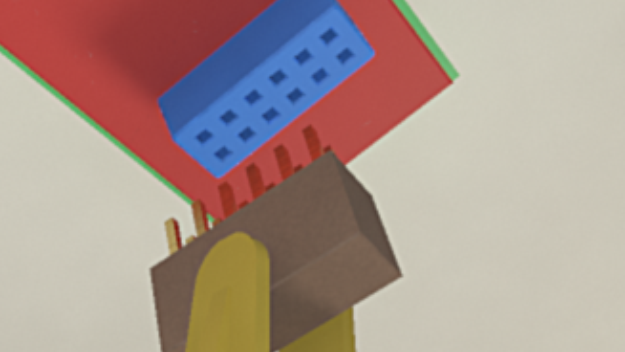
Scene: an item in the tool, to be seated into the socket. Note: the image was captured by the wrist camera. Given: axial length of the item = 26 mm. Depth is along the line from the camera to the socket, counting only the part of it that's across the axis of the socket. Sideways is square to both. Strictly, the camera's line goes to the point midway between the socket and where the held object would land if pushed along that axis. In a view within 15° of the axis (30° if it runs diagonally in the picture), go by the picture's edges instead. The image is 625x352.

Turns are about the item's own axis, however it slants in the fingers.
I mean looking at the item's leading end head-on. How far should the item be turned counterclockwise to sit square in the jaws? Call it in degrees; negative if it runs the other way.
-12
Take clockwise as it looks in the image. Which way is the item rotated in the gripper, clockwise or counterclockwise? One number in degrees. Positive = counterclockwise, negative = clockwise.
-12
